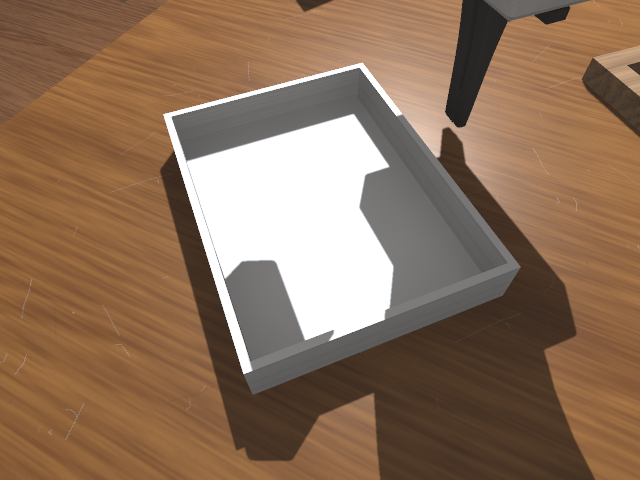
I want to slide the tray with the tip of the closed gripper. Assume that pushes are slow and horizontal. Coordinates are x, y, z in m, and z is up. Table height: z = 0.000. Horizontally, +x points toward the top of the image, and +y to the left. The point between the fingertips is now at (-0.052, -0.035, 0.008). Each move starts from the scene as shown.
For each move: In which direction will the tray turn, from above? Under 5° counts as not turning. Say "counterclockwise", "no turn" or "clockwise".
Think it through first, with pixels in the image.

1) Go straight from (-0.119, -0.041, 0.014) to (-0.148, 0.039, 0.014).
Center of mass: (318, 203)
Path: (489, 193) to (341, 239)
Looking along the push, its line passes 0.031 m left of the center of mass.
Pushing on the left turns it clockwise.
Answer: clockwise

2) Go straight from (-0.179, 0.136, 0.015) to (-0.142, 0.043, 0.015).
Center of mass: (318, 203)
Path: (137, 293) to (332, 227)
Looking along the push, its line passes 0.024 m right of the center of mass.
Pushing on the right turns it counterclockwise.
Answer: counterclockwise

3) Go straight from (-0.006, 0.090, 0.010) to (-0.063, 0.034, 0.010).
Center of mass: (318, 203)
Path: (262, 75) to (346, 129)
Looking along the push, its line passes 0.052 m left of the center of mass.
Pushing on the left turns it clockwise.
Answer: clockwise

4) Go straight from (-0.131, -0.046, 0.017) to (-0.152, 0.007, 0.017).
Center of mass: (318, 203)
Path: (503, 207) to (407, 242)
Looking along the push, its line passes 0.047 m left of the center of mass.
Pushing on the left turns it clockwise.
Answer: clockwise

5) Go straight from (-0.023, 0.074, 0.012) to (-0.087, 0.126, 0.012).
Center of mass: (318, 203)
Path: (284, 89) to (192, 159)
Looking along the push, its line passes 0.078 m right of the center of mass.
Pushing on the right turns it counterclockwise.
Answer: counterclockwise

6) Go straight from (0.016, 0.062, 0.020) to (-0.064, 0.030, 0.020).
Center of mass: (318, 203)
Path: (302, 44) to (353, 119)
Looking along the push, its line passes 0.040 m left of the center of mass.
Pushing on the left turns it clockwise.
Answer: clockwise

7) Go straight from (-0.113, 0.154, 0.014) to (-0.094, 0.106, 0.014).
Center of mass: (318, 203)
Path: (132, 189) to (222, 163)
Looking along the push, its line passes 0.044 m left of the center of mass.
Pushing on the left turns it clockwise.
Answer: clockwise
